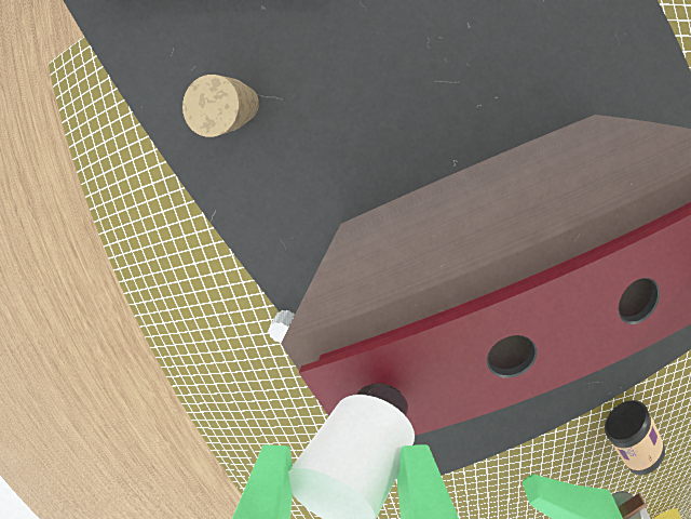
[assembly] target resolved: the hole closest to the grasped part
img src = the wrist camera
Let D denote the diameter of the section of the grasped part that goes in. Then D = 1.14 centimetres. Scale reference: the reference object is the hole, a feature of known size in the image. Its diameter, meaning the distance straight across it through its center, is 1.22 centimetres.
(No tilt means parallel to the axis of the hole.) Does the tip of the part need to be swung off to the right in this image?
No.
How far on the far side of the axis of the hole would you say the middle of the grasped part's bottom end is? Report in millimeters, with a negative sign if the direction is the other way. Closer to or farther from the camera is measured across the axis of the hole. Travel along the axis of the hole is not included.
-3
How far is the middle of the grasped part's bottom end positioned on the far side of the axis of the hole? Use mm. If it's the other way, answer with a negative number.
-3
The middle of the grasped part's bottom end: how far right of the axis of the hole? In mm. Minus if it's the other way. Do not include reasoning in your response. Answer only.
2
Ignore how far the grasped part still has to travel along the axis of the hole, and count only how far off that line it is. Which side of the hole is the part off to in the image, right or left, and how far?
Right, 2 mm
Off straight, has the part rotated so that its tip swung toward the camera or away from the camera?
Toward the camera
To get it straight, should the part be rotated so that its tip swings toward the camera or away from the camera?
Away from the camera
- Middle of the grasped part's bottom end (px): (388, 402)
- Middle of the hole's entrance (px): (379, 401)
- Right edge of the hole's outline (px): (402, 403)
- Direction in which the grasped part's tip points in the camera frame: [0.44, -0.38, 0.81]
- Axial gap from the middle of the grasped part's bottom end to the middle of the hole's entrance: 3 mm
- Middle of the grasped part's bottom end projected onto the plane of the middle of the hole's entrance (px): (388, 393)
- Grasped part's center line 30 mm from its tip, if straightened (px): (378, 500)
